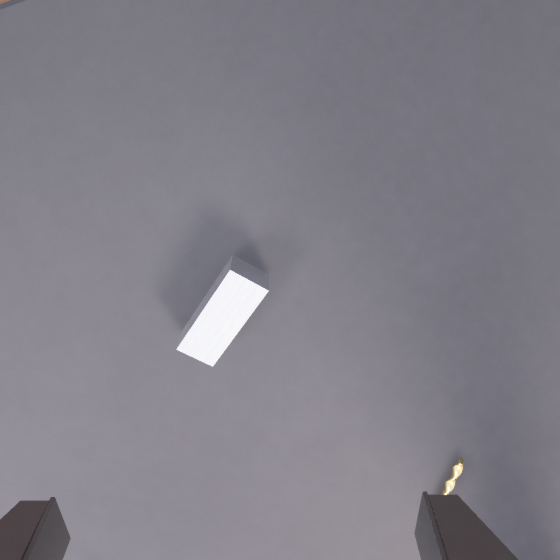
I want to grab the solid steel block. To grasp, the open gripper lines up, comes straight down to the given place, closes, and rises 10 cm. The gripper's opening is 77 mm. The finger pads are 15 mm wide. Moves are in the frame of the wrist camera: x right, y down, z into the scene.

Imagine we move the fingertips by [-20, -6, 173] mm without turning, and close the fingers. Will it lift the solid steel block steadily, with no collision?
No.

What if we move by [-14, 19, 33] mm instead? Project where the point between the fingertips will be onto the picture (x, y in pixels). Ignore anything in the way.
[200, 525]

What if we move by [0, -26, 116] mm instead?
[260, 335]

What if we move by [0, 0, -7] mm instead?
[237, 530]
